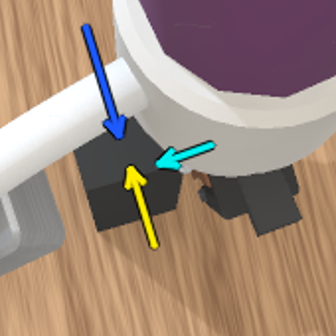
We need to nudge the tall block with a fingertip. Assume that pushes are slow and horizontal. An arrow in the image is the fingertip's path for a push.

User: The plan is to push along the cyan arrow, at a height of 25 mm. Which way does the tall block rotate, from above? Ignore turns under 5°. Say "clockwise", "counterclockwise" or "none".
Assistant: none
